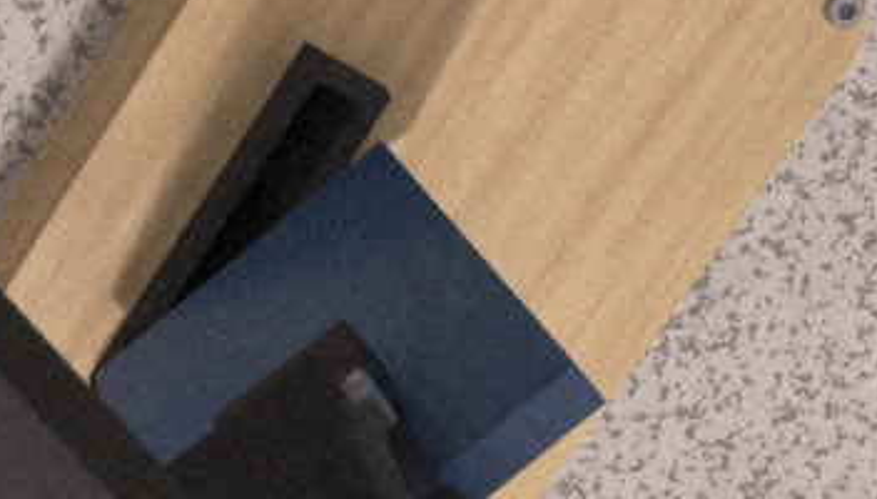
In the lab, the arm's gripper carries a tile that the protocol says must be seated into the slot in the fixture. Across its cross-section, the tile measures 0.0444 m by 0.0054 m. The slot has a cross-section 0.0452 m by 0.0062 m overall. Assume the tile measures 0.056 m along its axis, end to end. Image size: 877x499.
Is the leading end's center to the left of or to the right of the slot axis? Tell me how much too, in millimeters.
0.4 mm right
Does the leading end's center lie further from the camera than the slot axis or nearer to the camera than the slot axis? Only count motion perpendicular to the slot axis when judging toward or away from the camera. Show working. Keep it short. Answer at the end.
Leading end at (250, 271), slot at (239, 248)
Gap along the axis ≈ 1.7 mm
Pushed straight in, it lands at (248, 265)
Its miss has a component of 18.9 px further from the camera
Scale that way ≈ 7.58 px/mm
Offset = 18.9 / 7.58 = 2.5 mm
=> Further
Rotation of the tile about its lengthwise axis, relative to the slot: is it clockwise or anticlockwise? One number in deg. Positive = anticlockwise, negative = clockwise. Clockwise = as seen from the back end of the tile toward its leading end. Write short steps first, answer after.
Across its leading end, its midline runs from (108, 387) to (393, 154)
Matched to the slot, that would run from (155, 422) to (347, 116)
So it's rolled about 20° clockwise
=> -20
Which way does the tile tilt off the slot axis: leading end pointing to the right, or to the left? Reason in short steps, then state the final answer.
Leading end at (250, 271)
20 mm back along its center line: (290, 348)
If it were straight, that would be at (277, 353)
The difference has a component of 13.5 px to the right
At about 9.23 px/mm, that's 13.5 / 9.23 = 1.5 mm
Its back end leans asin(1.5 / 20) = 4° that way, so its leading end points to the left
=> Left
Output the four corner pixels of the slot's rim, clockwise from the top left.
(318, 82), (361, 106), (163, 407), (121, 385)
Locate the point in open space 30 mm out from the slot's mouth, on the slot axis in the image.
(280, 372)
